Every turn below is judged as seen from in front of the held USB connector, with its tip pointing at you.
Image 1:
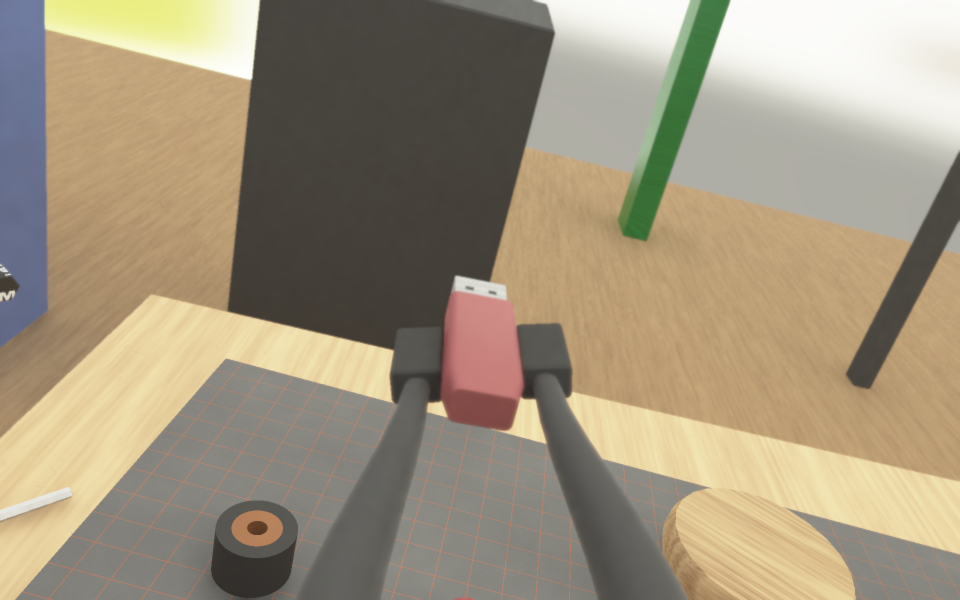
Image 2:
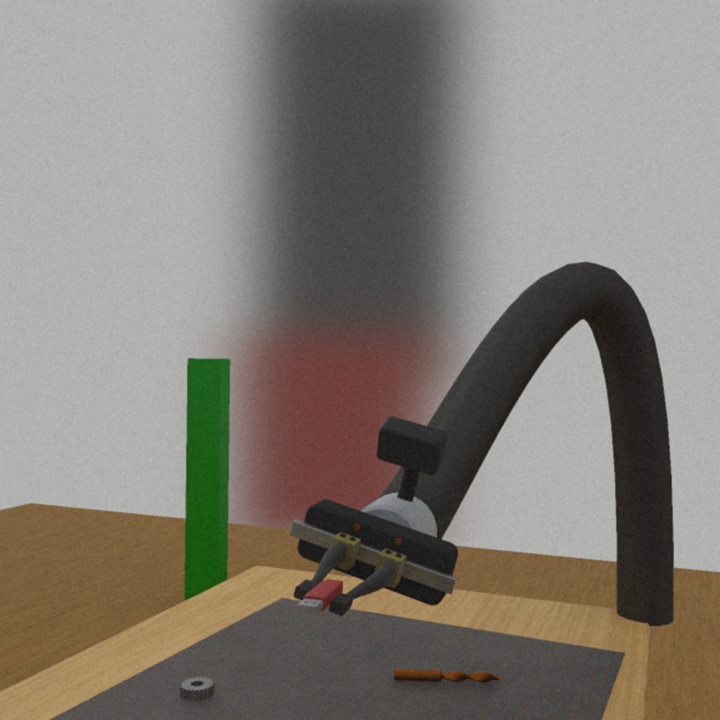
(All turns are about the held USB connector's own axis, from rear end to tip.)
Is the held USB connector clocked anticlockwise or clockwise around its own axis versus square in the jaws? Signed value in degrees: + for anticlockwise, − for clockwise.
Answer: 14
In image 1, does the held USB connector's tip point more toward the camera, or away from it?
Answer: away
